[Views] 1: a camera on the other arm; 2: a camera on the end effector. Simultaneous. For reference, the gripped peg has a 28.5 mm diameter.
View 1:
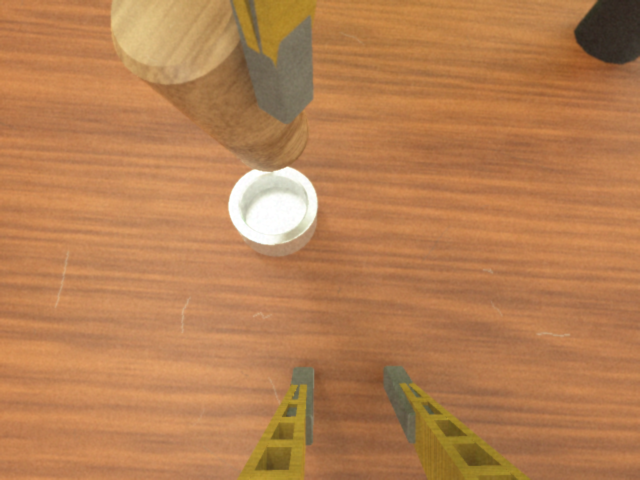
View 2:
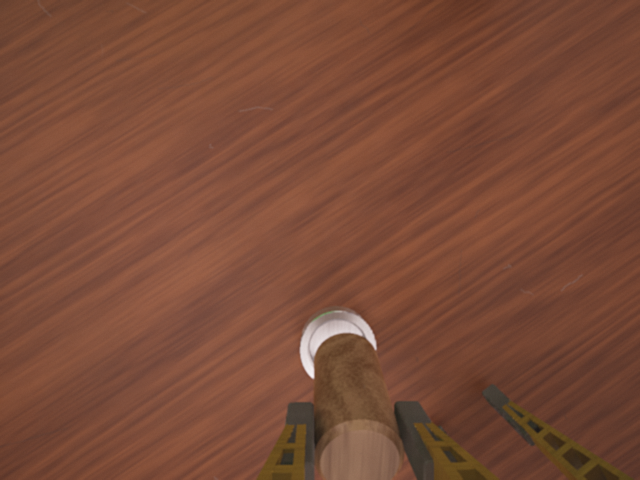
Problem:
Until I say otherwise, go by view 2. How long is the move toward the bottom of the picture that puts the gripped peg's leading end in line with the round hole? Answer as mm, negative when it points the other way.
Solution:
7.0
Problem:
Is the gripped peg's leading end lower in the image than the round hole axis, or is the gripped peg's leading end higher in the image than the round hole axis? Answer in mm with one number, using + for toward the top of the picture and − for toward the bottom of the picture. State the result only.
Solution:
7.0
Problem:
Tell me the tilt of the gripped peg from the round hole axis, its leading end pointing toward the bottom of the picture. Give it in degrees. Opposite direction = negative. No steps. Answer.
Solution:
-18
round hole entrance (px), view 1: [273, 202]
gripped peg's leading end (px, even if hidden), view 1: [272, 135]
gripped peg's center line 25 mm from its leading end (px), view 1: [242, 96]
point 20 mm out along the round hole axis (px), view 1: [267, 181]
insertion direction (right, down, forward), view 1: [-0.04, 0.34, 0.94]
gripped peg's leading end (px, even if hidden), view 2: [345, 358]
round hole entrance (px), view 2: [338, 349]
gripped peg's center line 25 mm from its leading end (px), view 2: [350, 396]
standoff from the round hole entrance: 42.3 mm
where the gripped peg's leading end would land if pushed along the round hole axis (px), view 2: [338, 337]
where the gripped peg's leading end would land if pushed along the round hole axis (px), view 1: [282, 192]
